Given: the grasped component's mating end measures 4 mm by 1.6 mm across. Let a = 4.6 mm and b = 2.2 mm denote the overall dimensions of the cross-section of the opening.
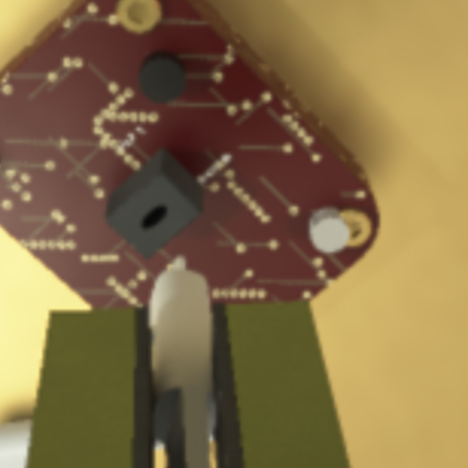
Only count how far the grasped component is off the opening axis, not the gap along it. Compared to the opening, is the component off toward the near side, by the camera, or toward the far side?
Toward the far side, 3 mm.
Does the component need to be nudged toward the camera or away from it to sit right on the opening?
Toward it
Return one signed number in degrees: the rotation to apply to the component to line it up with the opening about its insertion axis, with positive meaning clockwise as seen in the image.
32
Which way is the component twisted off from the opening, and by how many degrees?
Counterclockwise, 32°
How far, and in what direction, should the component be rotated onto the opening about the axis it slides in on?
32 degrees clockwise
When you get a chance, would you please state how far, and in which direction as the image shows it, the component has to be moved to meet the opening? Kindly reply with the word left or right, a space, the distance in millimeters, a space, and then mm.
left 3 mm
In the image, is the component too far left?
No
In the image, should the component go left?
Yes
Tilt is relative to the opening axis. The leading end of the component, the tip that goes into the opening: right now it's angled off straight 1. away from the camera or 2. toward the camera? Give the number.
2
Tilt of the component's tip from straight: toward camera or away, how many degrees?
Toward, 2°
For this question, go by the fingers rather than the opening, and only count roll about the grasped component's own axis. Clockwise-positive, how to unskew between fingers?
-15°
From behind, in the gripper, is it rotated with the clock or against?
with
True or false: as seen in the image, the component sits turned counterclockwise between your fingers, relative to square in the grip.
False
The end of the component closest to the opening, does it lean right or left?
It leans left.
